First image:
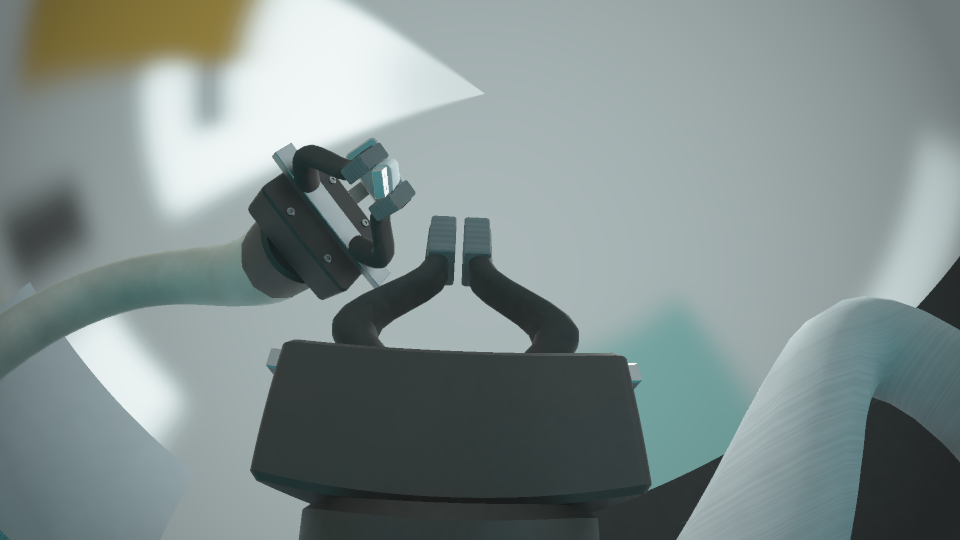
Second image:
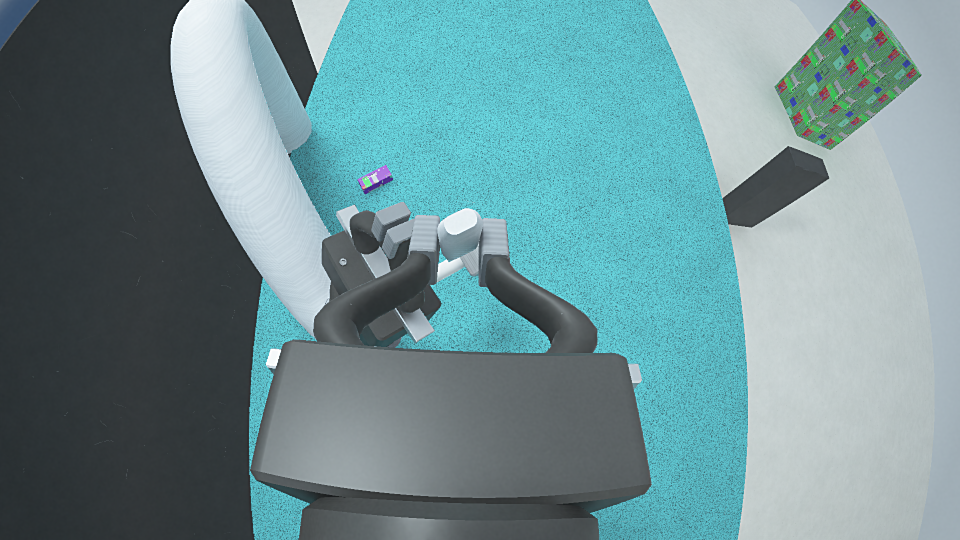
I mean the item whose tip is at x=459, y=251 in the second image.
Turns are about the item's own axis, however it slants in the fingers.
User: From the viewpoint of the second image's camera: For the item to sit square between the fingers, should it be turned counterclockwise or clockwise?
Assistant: Clockwise

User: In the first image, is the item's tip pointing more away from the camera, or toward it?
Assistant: Toward
